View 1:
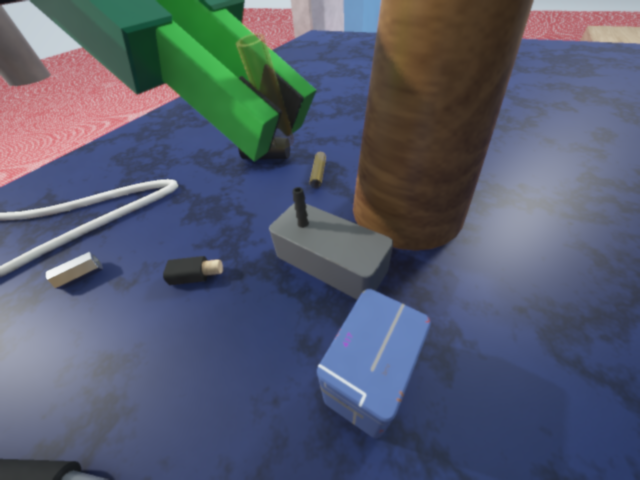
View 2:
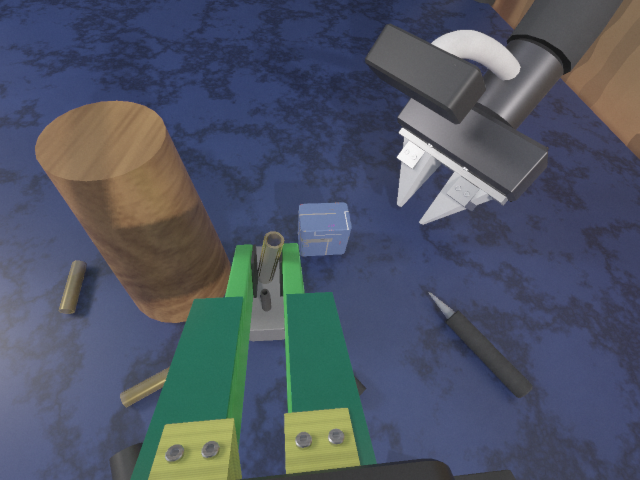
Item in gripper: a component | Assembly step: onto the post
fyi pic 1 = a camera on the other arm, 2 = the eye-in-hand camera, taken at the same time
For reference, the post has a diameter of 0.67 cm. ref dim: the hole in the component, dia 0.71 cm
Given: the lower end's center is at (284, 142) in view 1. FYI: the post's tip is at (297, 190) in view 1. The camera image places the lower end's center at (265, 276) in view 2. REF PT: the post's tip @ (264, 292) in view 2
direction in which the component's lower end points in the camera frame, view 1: [0.17, 0.56, 0.81]
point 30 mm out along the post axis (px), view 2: (261, 270)
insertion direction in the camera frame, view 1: [0.07, 0.67, 0.74]
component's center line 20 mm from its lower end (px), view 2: (269, 259)
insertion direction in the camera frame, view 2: [-0.08, 0.55, 0.83]
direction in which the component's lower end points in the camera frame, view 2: [-0.24, 0.53, 0.82]
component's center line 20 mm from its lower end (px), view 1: (269, 97)
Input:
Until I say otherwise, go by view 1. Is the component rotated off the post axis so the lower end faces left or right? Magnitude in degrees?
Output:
7 degrees right
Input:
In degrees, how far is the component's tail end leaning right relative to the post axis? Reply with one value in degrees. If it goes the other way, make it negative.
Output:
-7
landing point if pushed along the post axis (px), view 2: (267, 295)
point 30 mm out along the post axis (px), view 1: (288, 133)
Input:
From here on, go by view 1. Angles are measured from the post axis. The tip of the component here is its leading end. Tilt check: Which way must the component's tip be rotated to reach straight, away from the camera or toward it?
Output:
The tip must be rotated 6° toward the camera.
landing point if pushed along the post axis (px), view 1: (292, 190)
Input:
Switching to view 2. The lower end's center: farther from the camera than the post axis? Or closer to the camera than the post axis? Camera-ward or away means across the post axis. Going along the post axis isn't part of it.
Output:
closer
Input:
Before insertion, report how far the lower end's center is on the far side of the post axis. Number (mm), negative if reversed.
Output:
-2
